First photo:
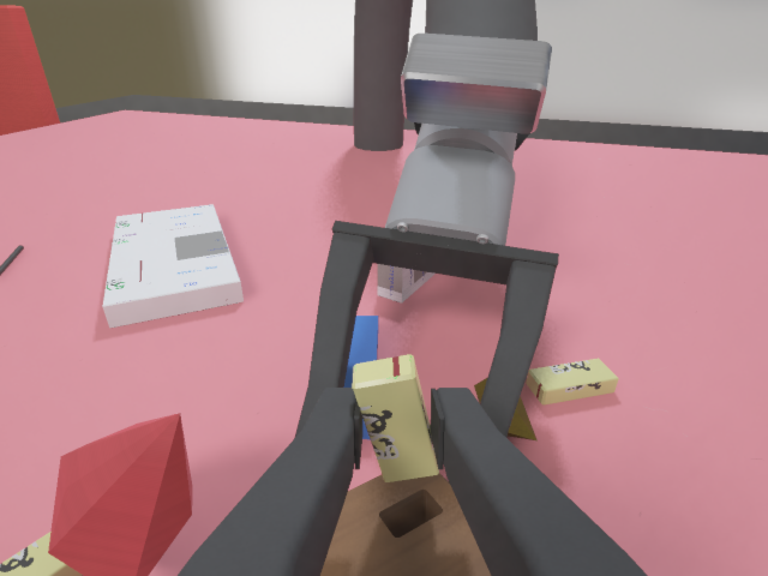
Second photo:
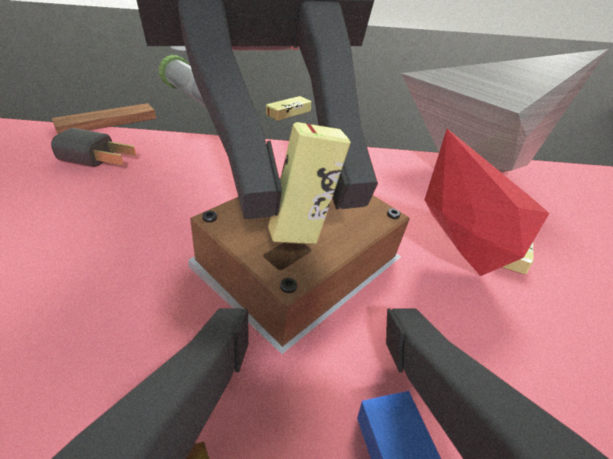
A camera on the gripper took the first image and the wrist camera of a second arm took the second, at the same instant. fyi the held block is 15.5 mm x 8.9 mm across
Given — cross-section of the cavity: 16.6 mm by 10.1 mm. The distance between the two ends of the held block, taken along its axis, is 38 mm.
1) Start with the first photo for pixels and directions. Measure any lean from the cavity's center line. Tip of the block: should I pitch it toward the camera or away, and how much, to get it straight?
Toward, 6.7°
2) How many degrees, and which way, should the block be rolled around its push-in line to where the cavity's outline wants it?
31.1° counterclockwise.
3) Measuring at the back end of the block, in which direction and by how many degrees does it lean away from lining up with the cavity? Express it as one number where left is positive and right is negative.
+9.8°
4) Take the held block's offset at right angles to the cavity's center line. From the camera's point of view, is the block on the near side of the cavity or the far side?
The far side.
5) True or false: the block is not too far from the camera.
False
